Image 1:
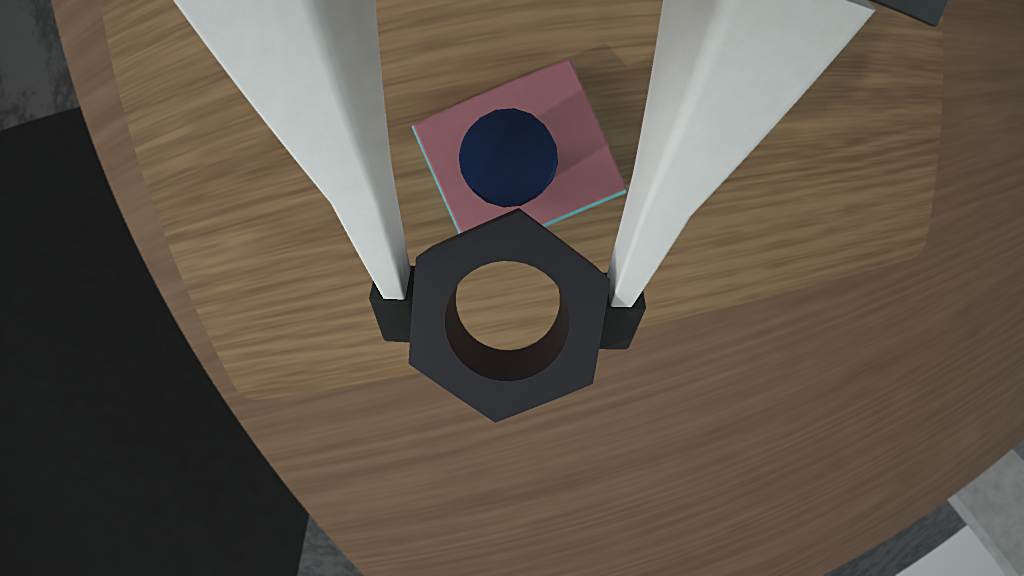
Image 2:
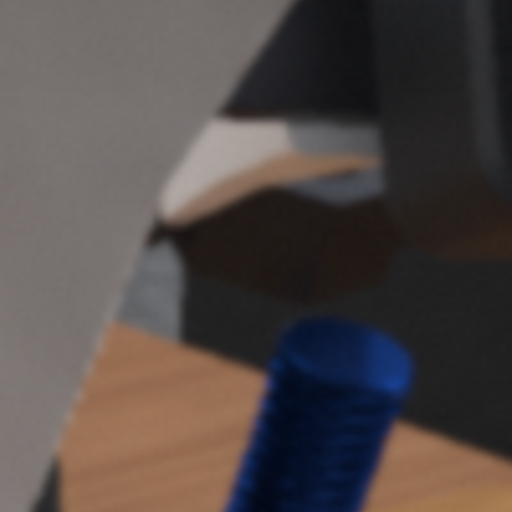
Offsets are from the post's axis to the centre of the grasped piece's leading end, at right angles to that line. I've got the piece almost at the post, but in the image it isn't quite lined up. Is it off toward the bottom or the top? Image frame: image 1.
bottom
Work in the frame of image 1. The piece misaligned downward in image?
Yes
